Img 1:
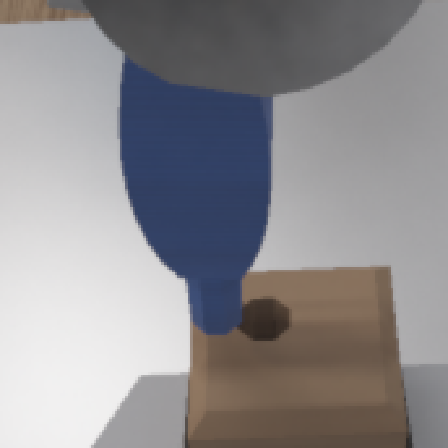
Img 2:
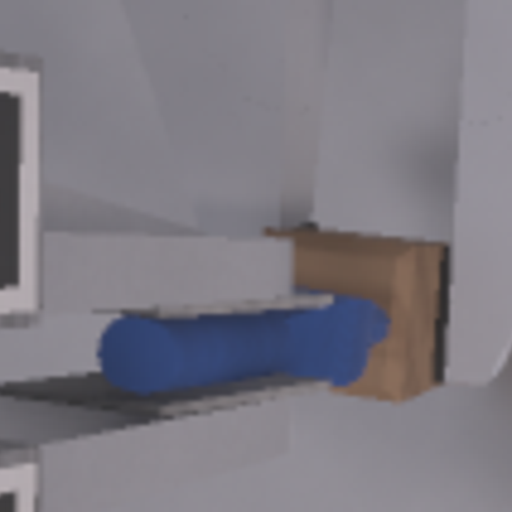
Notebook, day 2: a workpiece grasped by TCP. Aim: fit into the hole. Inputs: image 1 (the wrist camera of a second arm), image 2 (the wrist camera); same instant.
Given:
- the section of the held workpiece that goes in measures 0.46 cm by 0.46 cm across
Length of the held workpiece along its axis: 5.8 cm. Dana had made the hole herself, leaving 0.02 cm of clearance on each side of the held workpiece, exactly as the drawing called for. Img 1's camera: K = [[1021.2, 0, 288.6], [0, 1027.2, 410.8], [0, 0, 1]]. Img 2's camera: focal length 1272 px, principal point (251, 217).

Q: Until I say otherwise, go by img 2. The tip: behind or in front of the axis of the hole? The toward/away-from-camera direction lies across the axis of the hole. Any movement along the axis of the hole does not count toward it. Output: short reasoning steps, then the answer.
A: Img 2: tip at (372, 324), hole at (345, 336)
Img 1: tip at (217, 316), hole at (263, 318)
Let g be the gap along the axis, d the offset away from img 2's camera, and s the offset downward in img 2
s ≈ -0.7 mm
In img 2 it looks -3.3 mm out along the axis: 0.31 g + 0.95 d + 0.01 s = -3.3
In img 1 it looks 0.5 mm out along the axis: 0.6 g + 0.23 d + 0.76 s = 0.5
Solving: g = 3.5 mm, d = -4.6 mm
So: In front
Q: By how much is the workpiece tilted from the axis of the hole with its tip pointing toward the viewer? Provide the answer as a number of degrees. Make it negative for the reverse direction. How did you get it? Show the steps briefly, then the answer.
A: If it were straight, the workpiece would be seen about 17° from end-on
It's seen about 18° from end-on
Its back end leans 18 - 17 = 1° away from the viewer, so its tip points toward the viewer
So: 1
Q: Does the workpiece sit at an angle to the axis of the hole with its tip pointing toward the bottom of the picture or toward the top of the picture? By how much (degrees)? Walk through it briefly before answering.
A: Tip at (372, 324)
50 mm back along its center line: (180, 348)
If it were straight, that would be at (196, 360)
The difference has a component of 14.6 px toward the top of the picture
At about 12.49 px/mm, that's 14.6 / 12.49 = 1.2 mm
Its back end leans asin(1.2 / 50) = 1° that way, so its tip points toward the bottom of the picture
So: Down, 1 degree
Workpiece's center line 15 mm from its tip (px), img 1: (206, 200)
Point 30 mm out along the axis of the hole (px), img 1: (244, 53)
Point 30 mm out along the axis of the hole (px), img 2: (254, 356)
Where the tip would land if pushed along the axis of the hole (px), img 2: (380, 322)
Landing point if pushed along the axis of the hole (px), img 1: (220, 339)
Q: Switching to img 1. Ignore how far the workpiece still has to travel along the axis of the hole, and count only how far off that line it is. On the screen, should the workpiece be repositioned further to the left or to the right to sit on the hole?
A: It should be repositioned further to the right.
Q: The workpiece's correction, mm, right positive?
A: 4.2 mm
